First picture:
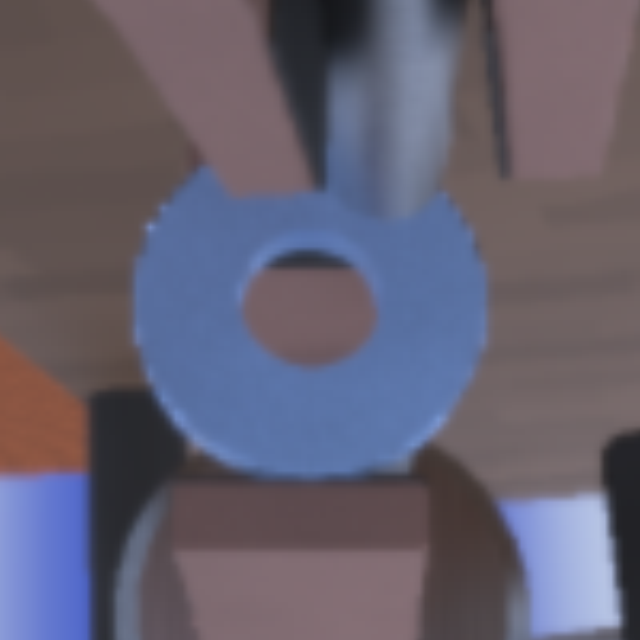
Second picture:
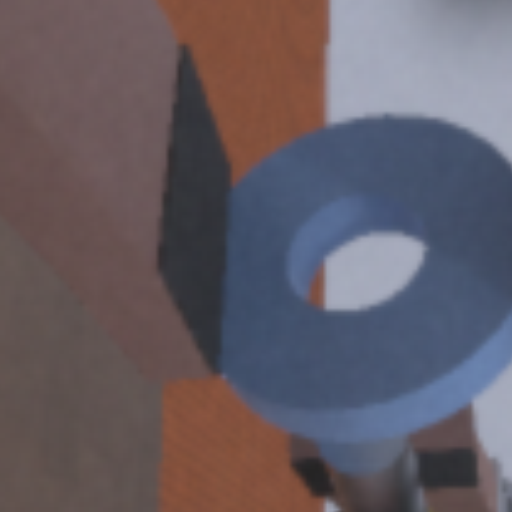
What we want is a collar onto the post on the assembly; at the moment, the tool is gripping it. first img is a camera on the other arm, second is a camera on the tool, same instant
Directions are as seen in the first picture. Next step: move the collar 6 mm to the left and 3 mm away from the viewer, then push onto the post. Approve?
No. That move goes the wrong way. Swing the collar's tail end 3 deg to the right and 9 deg toward the viewer, pivoting on its leading end. Shift the collar 6 mm to the right and 3 mm away from the viewer. Then push it straight on.
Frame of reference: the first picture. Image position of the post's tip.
[384, 165]
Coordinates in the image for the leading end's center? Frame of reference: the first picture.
[311, 297]
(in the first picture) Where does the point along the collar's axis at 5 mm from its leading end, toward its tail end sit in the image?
[309, 312]
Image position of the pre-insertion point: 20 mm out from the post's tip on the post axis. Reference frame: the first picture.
[378, 272]
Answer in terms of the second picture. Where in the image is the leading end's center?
[373, 288]
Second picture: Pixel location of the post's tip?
[362, 432]
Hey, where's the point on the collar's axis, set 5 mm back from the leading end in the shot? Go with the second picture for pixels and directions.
[358, 256]
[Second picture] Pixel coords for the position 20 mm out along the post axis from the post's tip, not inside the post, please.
[332, 337]
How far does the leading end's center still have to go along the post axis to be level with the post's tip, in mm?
18 mm
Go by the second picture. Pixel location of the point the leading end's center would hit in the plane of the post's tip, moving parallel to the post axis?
[394, 377]
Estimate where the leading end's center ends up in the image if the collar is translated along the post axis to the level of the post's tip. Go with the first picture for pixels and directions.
[307, 203]
